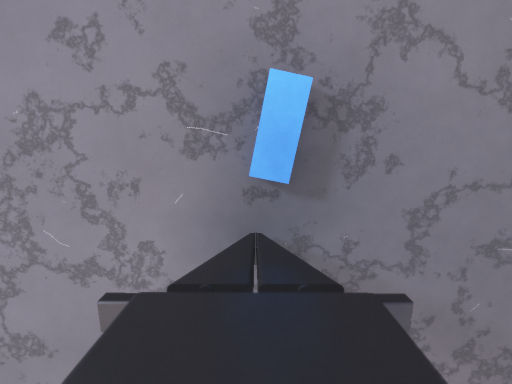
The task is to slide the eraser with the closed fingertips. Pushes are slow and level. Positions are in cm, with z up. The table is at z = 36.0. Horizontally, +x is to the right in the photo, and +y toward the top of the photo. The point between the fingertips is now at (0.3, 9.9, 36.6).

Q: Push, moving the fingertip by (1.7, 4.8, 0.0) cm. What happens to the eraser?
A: It slides, and turns counterclockwise by about 10° (seen from above).

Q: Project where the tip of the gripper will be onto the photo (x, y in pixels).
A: (283, 165)

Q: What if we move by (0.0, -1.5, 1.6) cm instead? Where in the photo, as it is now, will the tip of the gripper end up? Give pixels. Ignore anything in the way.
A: (255, 274)

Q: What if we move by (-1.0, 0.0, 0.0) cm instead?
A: (239, 239)

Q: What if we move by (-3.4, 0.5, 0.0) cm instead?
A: (202, 232)

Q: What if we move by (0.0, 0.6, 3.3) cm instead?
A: (255, 253)
